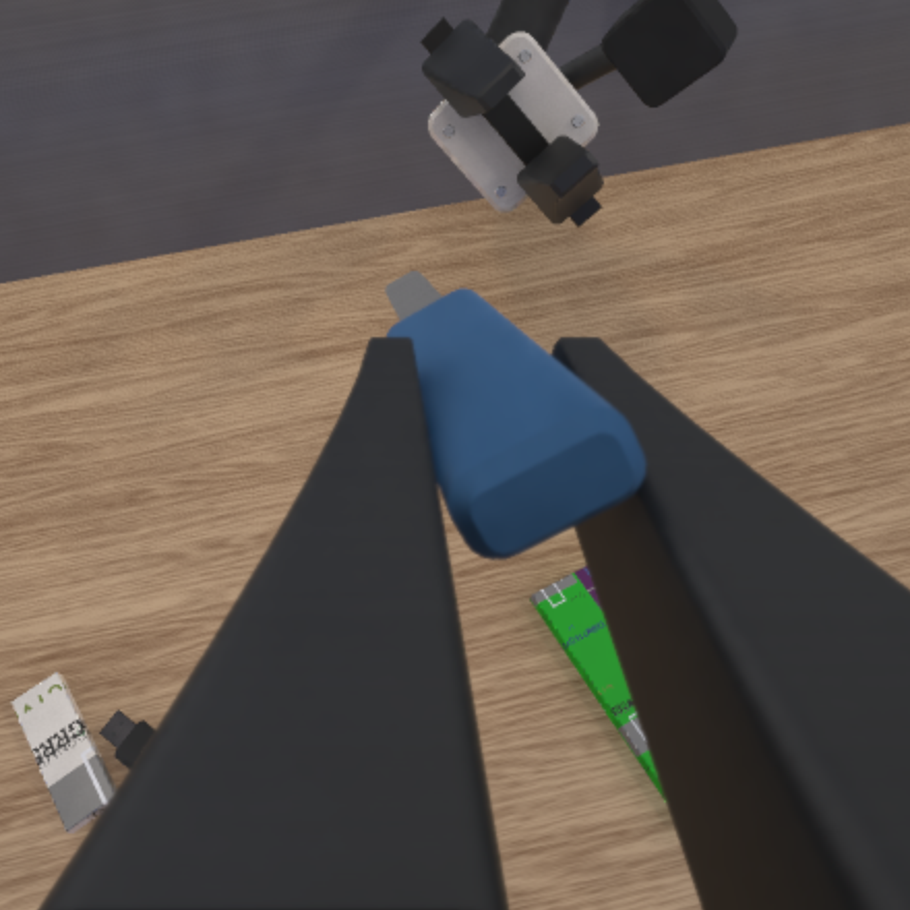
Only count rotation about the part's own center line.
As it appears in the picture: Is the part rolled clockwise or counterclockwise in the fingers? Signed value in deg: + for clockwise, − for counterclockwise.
-30
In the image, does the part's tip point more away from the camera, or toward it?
away
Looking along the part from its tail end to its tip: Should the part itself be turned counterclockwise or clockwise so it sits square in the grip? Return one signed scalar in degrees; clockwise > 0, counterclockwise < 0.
30
